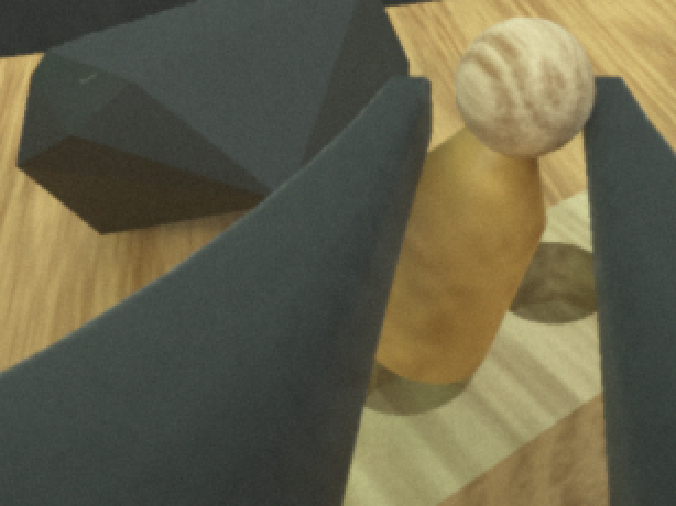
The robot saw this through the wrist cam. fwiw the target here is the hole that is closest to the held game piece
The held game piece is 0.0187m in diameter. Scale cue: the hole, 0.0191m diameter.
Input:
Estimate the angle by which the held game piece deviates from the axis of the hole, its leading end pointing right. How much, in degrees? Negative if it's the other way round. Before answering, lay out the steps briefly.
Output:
Leading end at (421, 329)
30 mm back along its center line: (499, 147)
If it were straight, that would be at (412, 136)
The difference has a component of 86.1 px right
At about 8.23 px/mm, that's 86.1 / 8.23 = 10.5 mm
Its upper end leans asin(10.5 / 30) = 20° that way, so its leading end points left
Answer: -20
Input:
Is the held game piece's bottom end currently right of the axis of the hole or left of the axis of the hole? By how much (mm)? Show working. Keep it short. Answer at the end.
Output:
Leading end at (421, 329), hole at (410, 360)
Gap along the axis ≈ 9.4 mm
Pushed straight in, it lands at (423, 383)
Its miss has a component of 11.7 px right
Scale that way ≈ 7.29 px/mm
Offset = 11.7 / 7.29 = 1.6 mm
Answer: 1.6 mm right
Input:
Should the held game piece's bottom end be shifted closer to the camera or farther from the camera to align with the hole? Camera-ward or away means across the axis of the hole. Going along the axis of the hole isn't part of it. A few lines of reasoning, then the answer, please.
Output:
Leading end at (421, 329), hole at (410, 360)
Gap along the axis ≈ 9.4 mm
Pushed straight in, it lands at (423, 383)
Its miss has a component of 24.0 px closer to the camera
Scale that way ≈ 5.52 px/mm
Offset = 24.0 / 5.52 = 4.3 mm
Answer: farther
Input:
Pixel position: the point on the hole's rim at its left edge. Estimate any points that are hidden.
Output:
(341, 368)
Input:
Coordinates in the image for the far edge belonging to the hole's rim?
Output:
(408, 312)
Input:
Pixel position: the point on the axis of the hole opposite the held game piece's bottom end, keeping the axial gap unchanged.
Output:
(408, 308)
